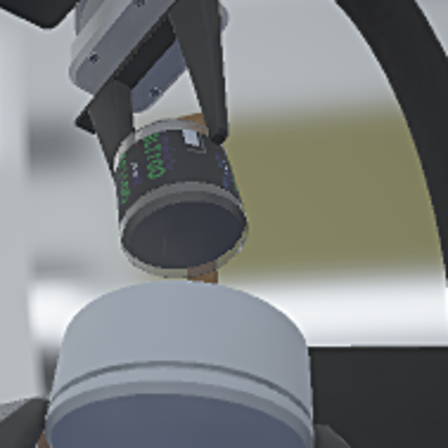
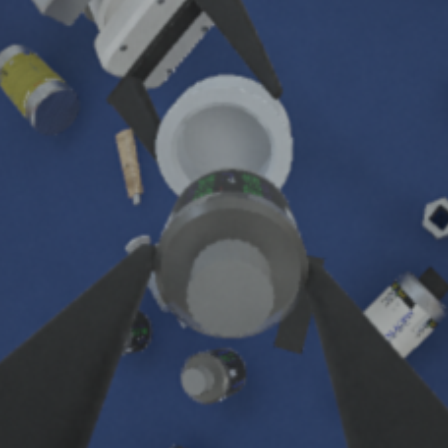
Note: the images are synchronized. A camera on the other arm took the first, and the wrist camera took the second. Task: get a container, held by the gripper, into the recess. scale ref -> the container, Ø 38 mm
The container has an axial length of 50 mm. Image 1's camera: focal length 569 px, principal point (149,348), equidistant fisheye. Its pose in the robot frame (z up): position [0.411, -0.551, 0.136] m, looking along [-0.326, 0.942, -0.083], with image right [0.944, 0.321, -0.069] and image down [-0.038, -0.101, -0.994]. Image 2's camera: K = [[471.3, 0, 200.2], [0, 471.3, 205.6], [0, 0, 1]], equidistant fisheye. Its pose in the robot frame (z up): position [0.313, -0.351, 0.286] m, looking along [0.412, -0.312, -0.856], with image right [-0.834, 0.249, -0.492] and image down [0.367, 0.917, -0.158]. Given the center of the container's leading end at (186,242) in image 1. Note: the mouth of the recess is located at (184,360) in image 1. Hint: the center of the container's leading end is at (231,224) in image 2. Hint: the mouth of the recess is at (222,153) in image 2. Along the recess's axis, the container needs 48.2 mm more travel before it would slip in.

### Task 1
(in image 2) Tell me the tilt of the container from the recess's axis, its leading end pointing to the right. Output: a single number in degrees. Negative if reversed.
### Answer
-2.9
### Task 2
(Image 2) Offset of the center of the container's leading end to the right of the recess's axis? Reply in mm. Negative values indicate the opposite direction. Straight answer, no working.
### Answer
9.6
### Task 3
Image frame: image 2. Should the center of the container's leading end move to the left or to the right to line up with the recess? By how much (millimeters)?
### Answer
9.6 mm left
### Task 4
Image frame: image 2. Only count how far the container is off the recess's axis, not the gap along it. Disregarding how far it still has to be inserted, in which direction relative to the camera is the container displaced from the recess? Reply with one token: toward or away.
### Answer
away
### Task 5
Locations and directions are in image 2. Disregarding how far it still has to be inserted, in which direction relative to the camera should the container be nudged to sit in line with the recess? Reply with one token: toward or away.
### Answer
toward
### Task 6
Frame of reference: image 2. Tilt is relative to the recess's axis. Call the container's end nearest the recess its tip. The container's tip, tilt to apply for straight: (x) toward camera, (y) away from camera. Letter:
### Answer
x
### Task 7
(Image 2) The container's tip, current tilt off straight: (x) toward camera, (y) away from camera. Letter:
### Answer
y
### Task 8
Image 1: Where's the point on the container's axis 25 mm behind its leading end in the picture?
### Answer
(175,186)
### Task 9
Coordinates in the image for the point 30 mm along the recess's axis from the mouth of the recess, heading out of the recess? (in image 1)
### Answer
(191,264)
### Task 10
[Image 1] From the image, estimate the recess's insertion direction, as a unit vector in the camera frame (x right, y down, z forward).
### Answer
[-0.09, 0.82, -0.56]
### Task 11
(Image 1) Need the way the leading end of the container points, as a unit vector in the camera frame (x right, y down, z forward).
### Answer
[0.10, 0.85, -0.52]
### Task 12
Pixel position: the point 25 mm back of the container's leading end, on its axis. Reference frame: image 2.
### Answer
(231,254)
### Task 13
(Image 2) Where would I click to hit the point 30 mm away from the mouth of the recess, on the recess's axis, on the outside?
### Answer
(212,183)
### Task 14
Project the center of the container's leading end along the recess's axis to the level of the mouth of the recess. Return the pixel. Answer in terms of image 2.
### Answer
(243,167)
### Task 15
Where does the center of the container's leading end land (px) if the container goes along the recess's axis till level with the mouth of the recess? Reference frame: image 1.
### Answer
(175,383)
